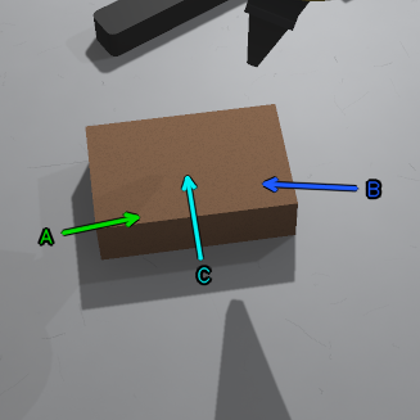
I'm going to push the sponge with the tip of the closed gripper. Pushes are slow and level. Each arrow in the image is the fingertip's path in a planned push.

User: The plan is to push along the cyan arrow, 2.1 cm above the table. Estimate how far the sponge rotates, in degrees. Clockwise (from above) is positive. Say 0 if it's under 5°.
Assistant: 0
